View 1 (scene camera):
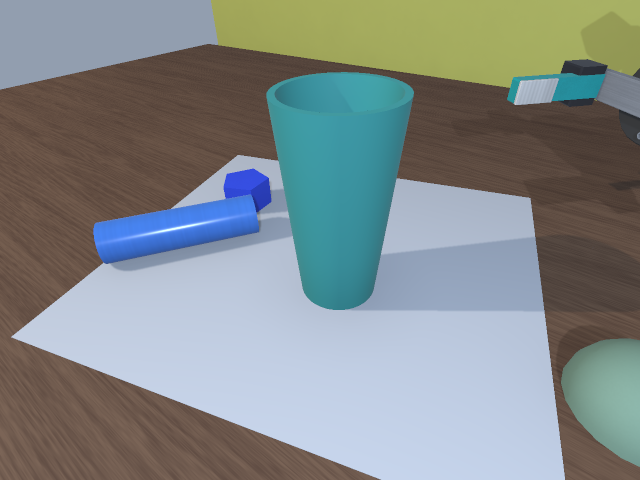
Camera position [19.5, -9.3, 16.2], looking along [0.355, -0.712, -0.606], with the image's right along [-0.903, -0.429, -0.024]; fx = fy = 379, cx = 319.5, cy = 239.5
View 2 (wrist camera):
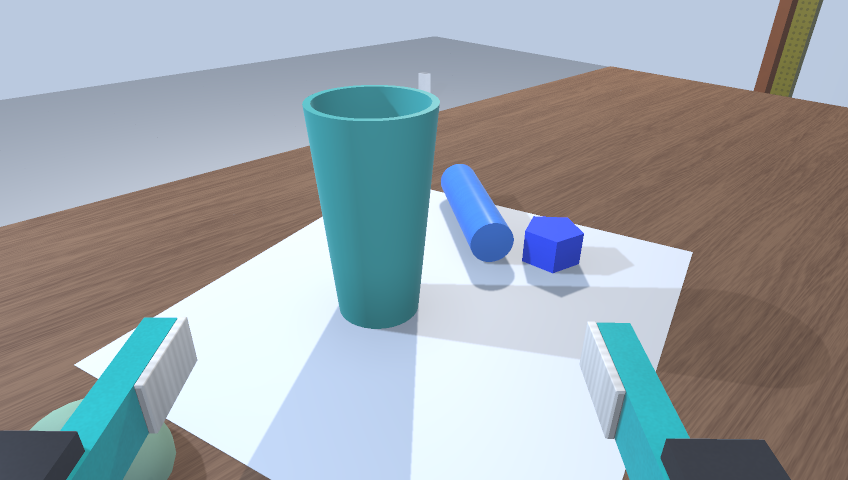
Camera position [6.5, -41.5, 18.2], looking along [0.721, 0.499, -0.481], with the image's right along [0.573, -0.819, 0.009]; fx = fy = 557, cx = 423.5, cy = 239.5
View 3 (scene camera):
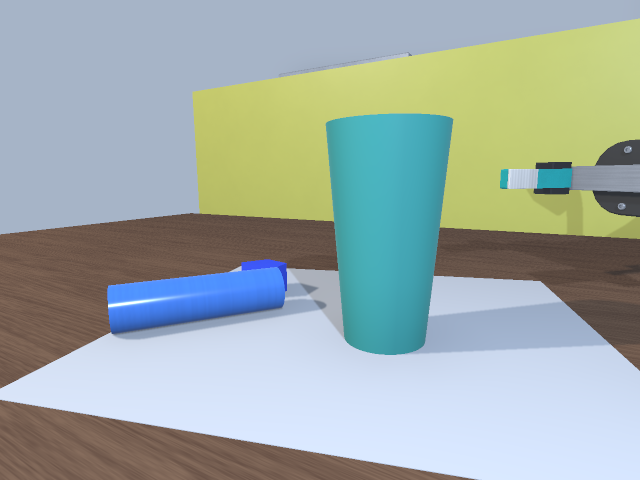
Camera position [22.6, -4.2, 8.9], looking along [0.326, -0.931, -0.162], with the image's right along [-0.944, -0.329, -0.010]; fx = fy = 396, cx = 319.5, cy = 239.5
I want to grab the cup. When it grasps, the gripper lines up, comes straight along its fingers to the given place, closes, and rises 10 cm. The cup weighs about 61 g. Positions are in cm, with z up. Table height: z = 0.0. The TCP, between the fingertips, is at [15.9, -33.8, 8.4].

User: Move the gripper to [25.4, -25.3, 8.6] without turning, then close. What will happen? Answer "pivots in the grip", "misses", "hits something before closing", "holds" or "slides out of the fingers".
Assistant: holds
